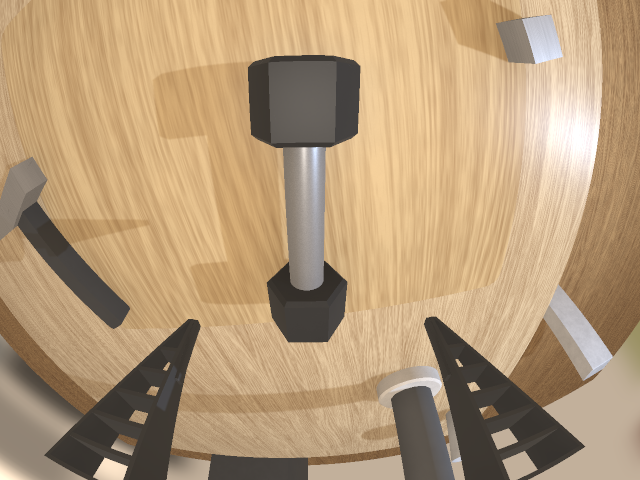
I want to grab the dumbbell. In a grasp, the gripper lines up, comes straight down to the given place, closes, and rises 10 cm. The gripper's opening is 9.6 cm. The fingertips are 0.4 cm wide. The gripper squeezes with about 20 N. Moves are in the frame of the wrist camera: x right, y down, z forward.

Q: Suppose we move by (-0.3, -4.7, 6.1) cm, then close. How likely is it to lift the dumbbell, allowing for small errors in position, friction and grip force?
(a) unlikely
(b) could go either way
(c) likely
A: b

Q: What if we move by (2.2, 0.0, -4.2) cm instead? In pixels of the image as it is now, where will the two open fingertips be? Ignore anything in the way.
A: (210, 371) and (525, 347)

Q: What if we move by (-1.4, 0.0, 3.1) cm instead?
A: (198, 305) and (377, 305)

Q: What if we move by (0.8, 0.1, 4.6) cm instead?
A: (245, 302) and (410, 299)

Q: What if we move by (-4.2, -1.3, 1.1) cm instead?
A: (136, 285) and (327, 289)
